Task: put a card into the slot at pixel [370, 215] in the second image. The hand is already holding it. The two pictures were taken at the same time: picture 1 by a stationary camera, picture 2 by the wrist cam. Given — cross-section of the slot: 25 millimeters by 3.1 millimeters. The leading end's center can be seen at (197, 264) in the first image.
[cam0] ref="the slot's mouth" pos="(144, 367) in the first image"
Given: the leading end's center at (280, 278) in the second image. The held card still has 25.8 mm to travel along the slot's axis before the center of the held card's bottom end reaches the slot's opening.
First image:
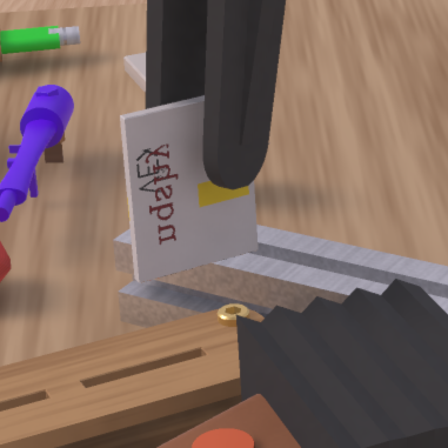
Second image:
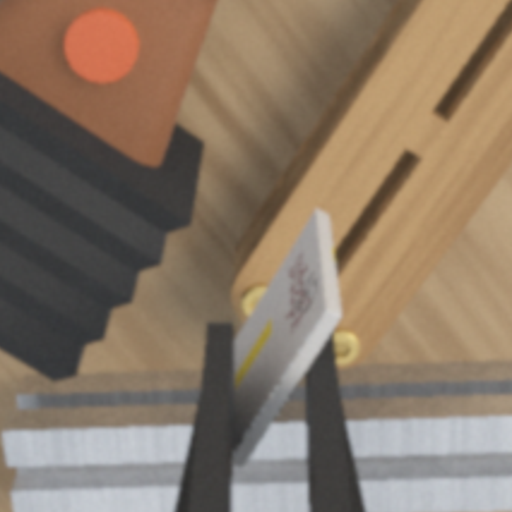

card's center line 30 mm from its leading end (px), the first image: (185, 112)
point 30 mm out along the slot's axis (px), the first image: (131, 226)
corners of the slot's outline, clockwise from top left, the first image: (80, 380), (201, 347), (207, 354), (85, 387)
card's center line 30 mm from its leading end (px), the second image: (282, 383)
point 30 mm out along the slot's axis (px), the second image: (387, 294)
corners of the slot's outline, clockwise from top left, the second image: (405, 149), (421, 158), (337, 278), (321, 269)
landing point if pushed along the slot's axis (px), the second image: (279, 212)
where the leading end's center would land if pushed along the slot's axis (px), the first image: (206, 387)
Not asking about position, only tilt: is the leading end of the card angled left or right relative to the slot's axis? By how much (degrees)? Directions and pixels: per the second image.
0 degrees
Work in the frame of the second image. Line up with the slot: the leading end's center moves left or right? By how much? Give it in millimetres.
right, 14.8 mm
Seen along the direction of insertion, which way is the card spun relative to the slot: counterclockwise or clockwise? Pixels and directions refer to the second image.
It's spun counterclockwise.
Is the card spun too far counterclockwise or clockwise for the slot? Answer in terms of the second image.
Counterclockwise
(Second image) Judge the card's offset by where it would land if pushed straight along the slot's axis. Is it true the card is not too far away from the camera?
Yes
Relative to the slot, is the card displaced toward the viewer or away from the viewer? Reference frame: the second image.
Toward the viewer
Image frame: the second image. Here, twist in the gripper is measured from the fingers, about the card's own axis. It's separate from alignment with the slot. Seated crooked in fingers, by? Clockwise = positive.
+29°
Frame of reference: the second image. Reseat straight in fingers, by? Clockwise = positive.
-29°
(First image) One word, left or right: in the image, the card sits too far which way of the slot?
right
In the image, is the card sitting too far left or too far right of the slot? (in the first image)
Right
